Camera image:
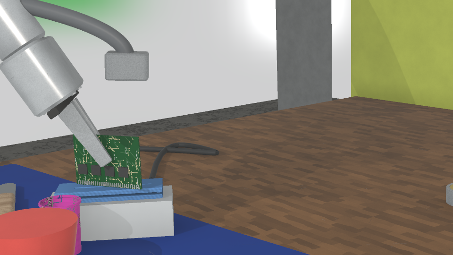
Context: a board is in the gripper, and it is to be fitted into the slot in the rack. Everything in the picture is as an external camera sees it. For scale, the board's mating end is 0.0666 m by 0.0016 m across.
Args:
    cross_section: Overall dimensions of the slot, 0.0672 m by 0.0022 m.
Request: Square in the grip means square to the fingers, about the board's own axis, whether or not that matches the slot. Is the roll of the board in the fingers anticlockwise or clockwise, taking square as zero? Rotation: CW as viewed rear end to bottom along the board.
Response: clockwise
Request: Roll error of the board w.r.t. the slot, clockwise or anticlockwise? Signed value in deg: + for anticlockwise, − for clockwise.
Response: -27
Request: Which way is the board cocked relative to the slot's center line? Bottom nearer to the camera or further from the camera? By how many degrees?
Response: 1° nearer
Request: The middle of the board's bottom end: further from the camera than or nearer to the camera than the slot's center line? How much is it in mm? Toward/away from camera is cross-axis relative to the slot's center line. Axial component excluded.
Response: Hard to tell from this view: probably between 9.0 mm nearer and 5.0 mm further. I'd look again from closer, or from another side.
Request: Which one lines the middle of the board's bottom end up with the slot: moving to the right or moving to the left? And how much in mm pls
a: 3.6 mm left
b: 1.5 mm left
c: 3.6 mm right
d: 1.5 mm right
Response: c
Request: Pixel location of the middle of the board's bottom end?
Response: (108, 186)
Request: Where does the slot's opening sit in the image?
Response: (113, 186)
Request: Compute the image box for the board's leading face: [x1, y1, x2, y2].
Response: [78, 183, 141, 189]
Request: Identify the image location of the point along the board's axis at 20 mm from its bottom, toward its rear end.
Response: (107, 164)
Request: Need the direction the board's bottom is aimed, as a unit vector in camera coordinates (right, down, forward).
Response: [0.04, 0.98, 0.19]
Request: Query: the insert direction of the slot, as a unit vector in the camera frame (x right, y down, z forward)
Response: [0.04, 0.98, 0.21]
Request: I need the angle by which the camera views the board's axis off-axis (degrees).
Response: 75
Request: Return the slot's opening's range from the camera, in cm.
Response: 63.3 cm
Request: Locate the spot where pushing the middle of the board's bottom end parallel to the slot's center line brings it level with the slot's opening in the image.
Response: (108, 186)
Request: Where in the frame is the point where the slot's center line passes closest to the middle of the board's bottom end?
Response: (113, 185)
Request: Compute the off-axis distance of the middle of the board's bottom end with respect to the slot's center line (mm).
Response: 4.1
